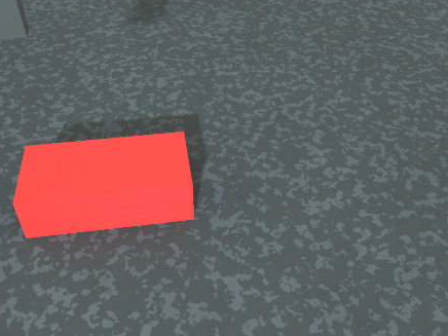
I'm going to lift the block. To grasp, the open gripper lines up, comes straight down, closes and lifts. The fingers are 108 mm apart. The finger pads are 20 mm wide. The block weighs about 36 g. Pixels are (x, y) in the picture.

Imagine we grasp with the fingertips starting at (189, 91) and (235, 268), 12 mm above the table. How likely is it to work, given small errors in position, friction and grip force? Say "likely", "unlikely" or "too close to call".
too close to call
